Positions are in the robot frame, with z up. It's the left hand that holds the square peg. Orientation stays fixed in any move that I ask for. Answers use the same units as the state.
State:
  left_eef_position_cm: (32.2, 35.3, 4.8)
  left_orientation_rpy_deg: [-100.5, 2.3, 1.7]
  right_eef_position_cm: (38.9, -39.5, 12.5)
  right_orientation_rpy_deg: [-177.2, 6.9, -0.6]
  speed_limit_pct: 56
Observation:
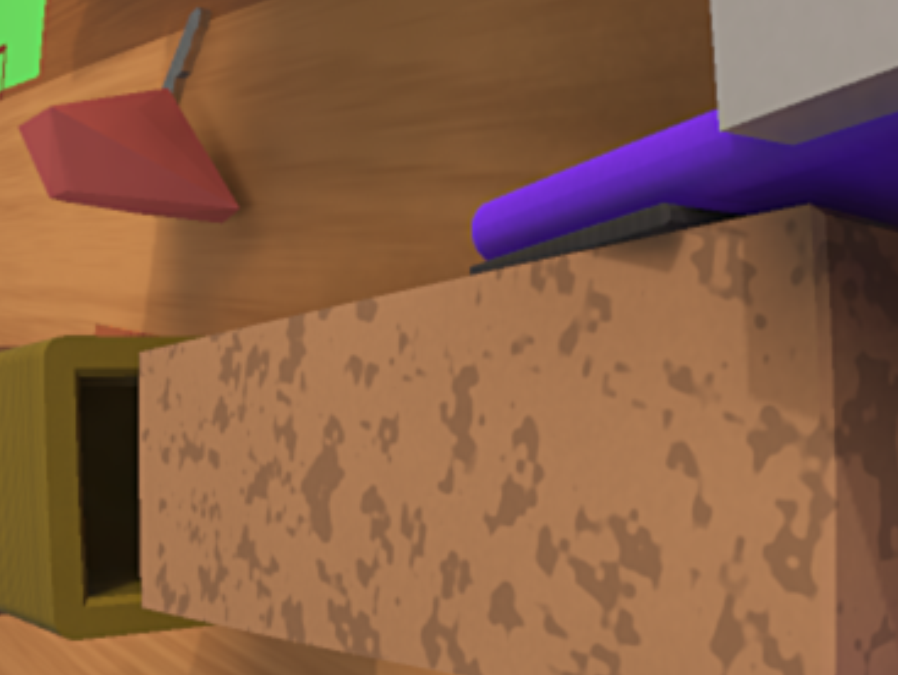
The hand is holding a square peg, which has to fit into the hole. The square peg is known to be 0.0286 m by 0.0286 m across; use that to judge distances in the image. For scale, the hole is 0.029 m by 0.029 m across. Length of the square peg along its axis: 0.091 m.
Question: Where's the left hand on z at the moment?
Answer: 4.8

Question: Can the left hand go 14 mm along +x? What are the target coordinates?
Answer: (33.6, 35.3, 4.8)
